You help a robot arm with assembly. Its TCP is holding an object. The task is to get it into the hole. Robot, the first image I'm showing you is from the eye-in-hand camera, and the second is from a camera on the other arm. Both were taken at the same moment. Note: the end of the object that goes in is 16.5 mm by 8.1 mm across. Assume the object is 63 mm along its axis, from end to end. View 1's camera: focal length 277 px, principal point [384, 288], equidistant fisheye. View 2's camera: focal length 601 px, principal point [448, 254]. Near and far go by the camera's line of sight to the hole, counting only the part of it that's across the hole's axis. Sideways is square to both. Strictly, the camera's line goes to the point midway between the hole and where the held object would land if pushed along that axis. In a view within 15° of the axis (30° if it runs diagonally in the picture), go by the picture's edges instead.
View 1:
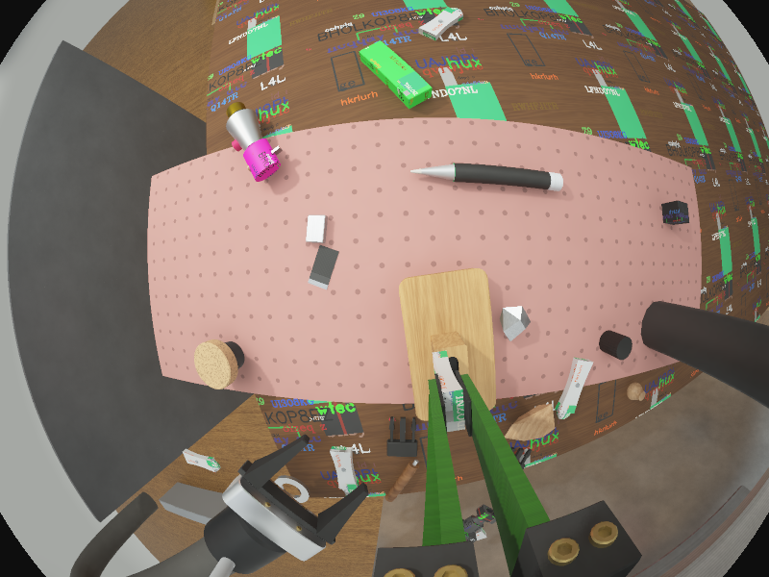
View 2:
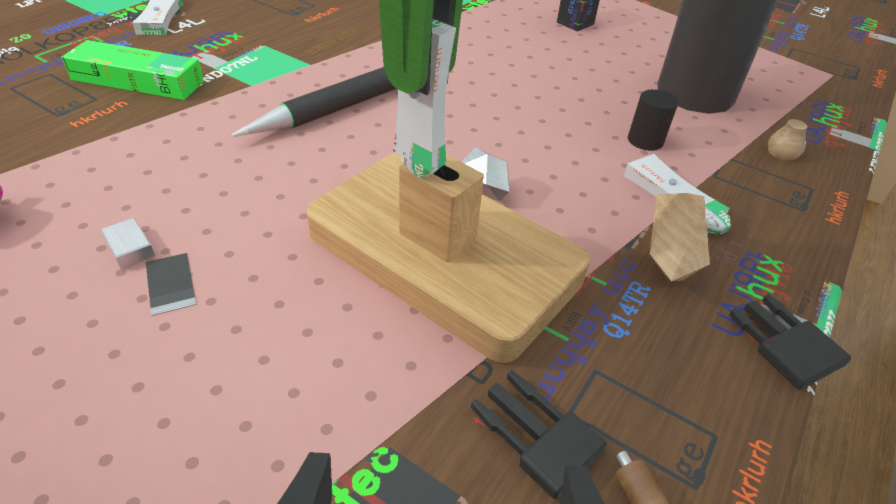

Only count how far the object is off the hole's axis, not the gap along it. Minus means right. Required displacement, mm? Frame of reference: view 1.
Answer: -6.7 mm
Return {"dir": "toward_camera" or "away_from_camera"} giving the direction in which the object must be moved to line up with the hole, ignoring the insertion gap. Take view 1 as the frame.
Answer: {"dir": "away_from_camera"}
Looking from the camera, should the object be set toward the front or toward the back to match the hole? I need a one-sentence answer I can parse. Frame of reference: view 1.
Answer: It should be set toward the back.
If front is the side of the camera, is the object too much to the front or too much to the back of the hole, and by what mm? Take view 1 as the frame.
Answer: Too much to the front, 7.0 mm.
